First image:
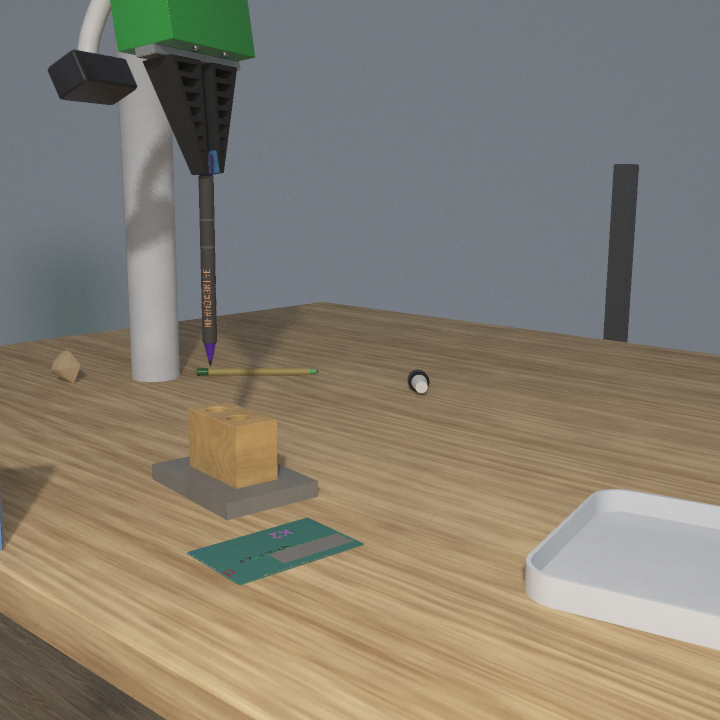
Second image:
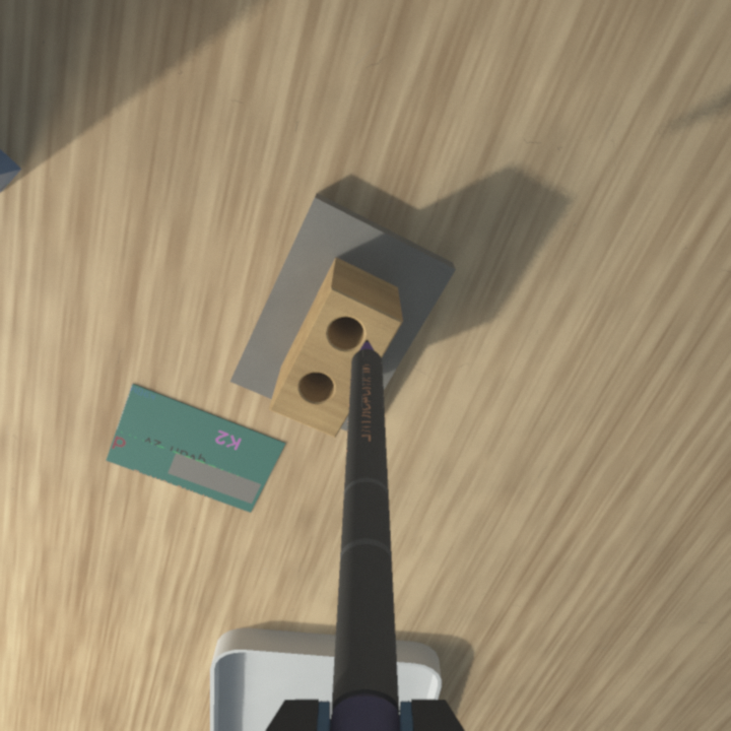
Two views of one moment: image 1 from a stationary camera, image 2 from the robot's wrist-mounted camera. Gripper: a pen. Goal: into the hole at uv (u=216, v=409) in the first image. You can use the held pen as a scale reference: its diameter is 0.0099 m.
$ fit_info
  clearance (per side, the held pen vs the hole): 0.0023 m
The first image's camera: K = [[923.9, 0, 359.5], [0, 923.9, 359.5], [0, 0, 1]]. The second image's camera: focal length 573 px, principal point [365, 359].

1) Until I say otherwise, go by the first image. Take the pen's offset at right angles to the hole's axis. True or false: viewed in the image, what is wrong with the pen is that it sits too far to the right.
False
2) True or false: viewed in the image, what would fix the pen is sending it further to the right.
True
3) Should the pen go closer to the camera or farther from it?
Closer
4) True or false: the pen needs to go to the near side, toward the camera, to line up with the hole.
True
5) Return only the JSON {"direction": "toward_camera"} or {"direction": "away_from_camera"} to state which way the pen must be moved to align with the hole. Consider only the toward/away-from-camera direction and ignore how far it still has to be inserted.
{"direction": "toward_camera"}
